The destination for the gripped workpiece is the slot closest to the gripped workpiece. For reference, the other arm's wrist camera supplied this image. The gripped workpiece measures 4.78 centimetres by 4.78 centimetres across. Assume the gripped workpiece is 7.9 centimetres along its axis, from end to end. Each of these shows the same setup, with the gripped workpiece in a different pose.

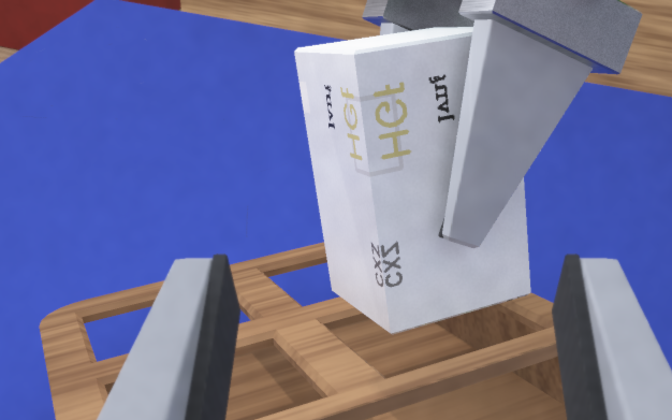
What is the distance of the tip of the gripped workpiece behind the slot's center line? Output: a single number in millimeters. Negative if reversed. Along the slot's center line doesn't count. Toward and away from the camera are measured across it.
0

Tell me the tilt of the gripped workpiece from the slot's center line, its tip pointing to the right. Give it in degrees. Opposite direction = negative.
0
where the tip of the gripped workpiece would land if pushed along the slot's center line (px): [430, 321]

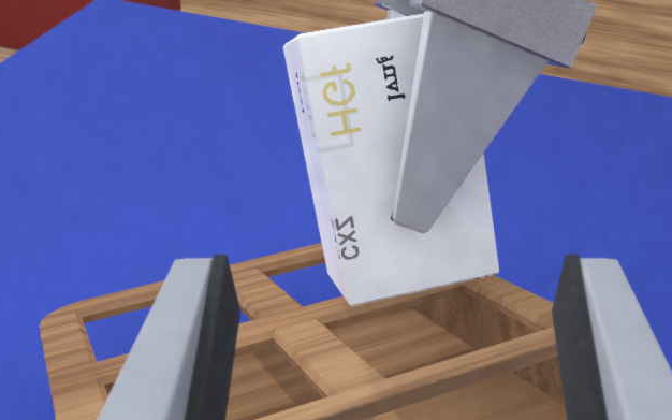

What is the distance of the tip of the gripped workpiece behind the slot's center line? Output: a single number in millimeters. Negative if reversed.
10

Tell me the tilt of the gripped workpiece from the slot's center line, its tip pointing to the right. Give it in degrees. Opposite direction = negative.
3
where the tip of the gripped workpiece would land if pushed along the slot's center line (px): [412, 312]
